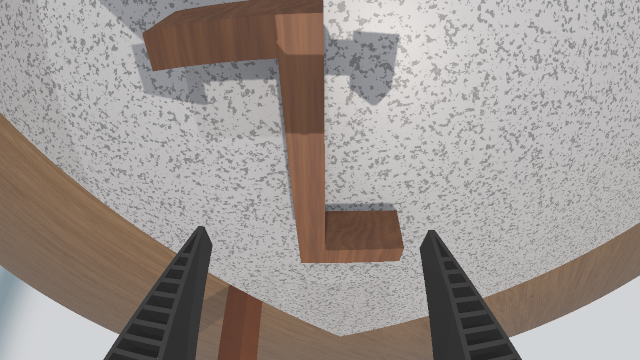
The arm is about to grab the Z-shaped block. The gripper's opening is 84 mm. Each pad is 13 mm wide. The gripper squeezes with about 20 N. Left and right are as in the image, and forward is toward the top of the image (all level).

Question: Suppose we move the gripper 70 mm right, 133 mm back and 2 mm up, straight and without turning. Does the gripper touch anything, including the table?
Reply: No

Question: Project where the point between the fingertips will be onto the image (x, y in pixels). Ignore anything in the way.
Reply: [410, 335]
